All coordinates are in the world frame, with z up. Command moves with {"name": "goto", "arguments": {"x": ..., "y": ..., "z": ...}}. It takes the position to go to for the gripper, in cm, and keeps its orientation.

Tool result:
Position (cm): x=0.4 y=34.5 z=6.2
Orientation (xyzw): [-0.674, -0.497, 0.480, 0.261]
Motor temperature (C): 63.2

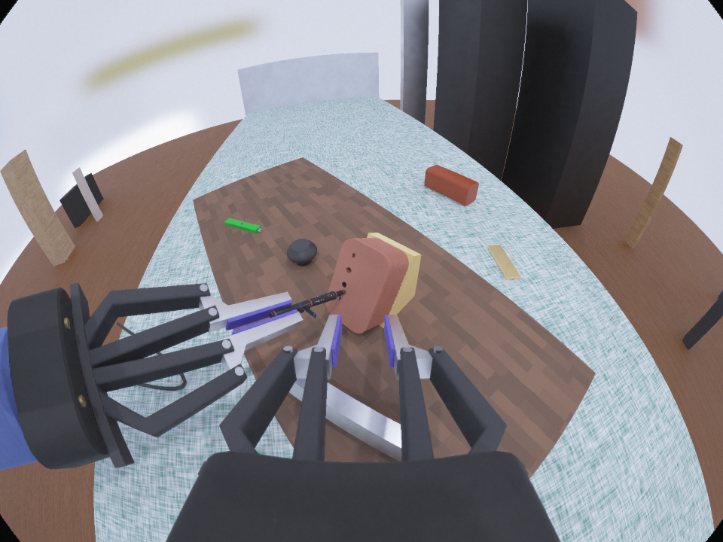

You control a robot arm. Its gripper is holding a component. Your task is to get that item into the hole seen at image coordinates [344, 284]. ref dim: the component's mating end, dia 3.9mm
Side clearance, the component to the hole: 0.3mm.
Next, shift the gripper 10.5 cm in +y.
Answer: {"name": "goto", "arguments": {"x": 0.4, "y": 45.0, "z": 6.2}}
